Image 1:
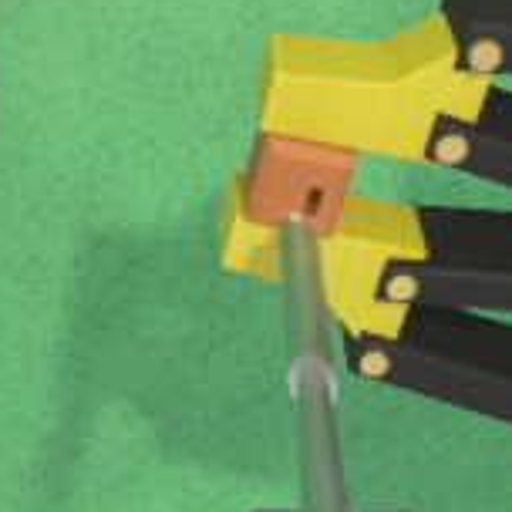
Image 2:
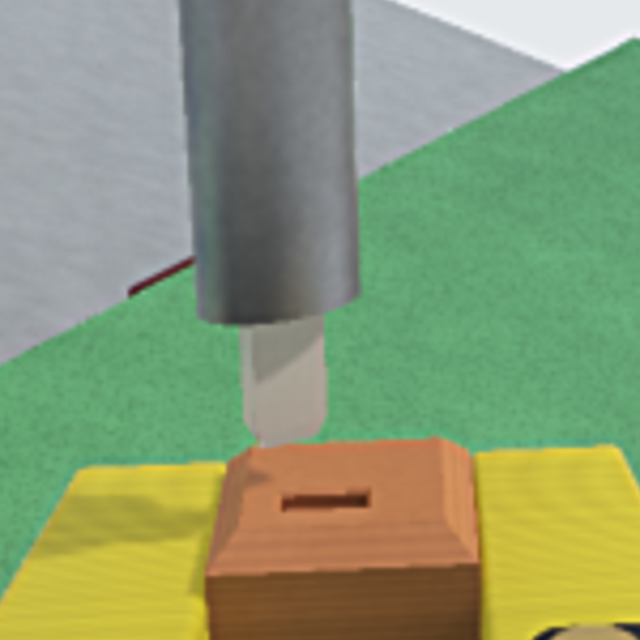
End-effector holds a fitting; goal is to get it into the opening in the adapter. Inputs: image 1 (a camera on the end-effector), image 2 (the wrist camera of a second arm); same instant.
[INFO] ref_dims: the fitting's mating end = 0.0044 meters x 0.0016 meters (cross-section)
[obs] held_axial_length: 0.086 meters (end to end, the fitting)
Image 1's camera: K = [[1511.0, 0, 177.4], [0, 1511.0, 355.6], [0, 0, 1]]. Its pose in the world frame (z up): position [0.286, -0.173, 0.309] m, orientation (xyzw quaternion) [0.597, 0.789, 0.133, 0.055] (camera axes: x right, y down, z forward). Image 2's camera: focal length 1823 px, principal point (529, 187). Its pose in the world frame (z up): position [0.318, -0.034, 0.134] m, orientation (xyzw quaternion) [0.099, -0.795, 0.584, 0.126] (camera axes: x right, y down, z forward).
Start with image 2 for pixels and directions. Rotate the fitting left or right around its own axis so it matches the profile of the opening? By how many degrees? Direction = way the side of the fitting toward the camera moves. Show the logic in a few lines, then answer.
Across its tip, its midline runs from (261, 445) to (311, 432)
Matched to the opening, that would run from (259, 440) to (314, 438)
So it's rolled about 29° right
So: Left, 29 deg
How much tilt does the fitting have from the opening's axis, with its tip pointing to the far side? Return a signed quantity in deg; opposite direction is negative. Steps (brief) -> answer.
Tip at (286, 439)
20 mm back along its center line: (271, 97)
If it were straight, that would be at (266, 97)
The difference has a component of 0.4 px to the near side
At about 4.59 px/mm, that's 0.4 / 4.59 = 0.1 mm
Its rear end leans asin(0.1 / 20) = 0° that way
So: 0
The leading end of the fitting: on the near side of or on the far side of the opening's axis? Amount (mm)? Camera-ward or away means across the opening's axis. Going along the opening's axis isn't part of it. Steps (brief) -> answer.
Image 2: tip at (286, 439), opening at (322, 498)
Image 1: tip at (297, 221), opening at (312, 203)
Let g be the gap along the axis, d the offset away from image 2's camera, and s the offset to the right in image 2
s ≈ -1.8 mm
In image 2 it looks 3.5 mm out along the axis: 0.89 g + 0.45 d = 3.5
In image 1 it looks -2.6 mm across the axis (right is positive): -0.96 d + 0.28 s = -2.6
Solving: g = 2.8 mm, d = 2.2 mm
So: Far side, 2.2 mm
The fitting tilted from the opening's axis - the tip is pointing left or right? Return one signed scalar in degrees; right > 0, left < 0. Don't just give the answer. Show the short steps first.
Tip at (286, 439)
20 mm back along its center line: (271, 97)
If it were straight, that would be at (266, 97)
The difference has a component of 4.5 px right
At about 18.91 px/mm, that's 4.5 / 18.91 = 0.2 mm
Its rear end leans asin(0.2 / 20) = 1° that way, so its tip points left
So: -1
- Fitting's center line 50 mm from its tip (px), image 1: (316, 417)
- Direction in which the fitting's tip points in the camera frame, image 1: [0.02, -0.56, 0.83]
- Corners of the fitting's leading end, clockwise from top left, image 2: (257, 442), (306, 429), (315, 436), (266, 449)
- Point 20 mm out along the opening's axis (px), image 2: (304, 156)
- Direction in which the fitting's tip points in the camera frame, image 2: [0.00, 0.95, 0.30]
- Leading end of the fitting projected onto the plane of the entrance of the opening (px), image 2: (289, 483)
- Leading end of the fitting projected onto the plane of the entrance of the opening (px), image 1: (296, 212)
